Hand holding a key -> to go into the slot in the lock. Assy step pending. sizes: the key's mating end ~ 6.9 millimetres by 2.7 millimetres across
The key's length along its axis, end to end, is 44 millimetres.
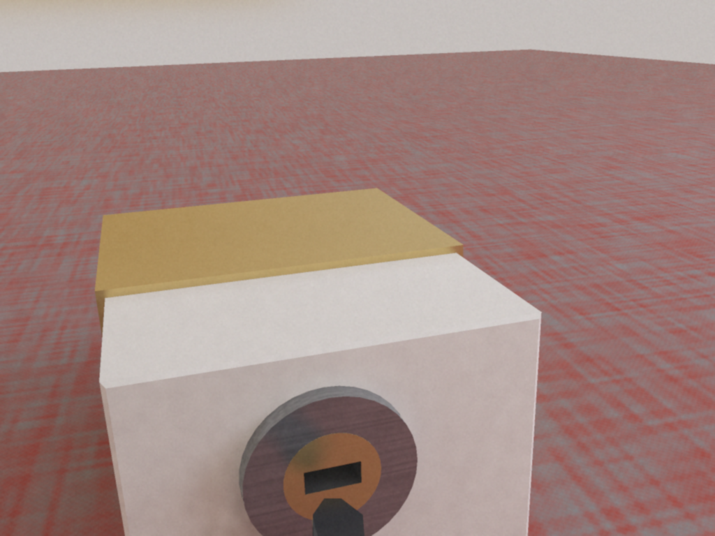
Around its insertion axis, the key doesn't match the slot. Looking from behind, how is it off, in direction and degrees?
Clockwise by 4°

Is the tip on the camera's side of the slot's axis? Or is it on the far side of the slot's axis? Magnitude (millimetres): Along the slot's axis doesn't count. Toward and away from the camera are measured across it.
0.0 mm

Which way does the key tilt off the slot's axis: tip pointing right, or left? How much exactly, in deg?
14° right

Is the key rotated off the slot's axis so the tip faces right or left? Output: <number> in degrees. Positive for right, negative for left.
14
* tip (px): (332, 507)
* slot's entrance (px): (333, 477)
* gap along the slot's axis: 5.1 mm
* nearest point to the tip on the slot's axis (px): (344, 501)
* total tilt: 14°
